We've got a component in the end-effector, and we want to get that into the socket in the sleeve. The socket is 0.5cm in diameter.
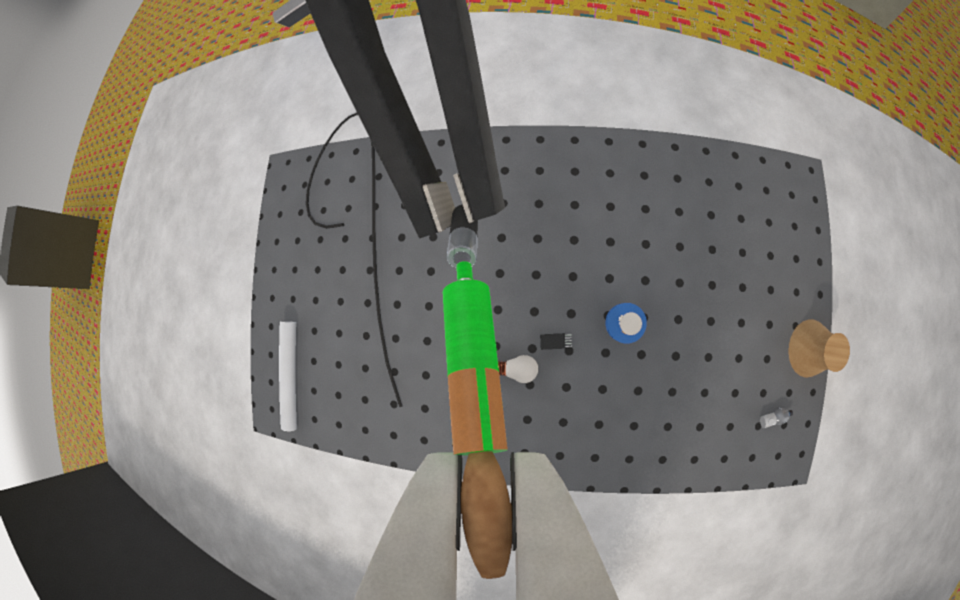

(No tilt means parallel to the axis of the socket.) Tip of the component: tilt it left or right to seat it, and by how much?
Right by 7°
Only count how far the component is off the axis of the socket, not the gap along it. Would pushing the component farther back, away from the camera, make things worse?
Yes
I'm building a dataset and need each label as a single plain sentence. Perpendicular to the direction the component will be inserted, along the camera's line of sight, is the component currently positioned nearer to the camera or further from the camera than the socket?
It is positioned further from the camera.
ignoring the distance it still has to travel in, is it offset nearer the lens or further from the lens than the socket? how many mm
further from the lens, 0.8 mm
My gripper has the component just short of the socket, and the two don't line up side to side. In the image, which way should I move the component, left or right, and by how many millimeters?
Left, 0.8 mm
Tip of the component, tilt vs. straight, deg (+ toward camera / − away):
17°
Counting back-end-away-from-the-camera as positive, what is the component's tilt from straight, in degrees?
17 degrees
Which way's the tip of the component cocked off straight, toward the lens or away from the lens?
Toward
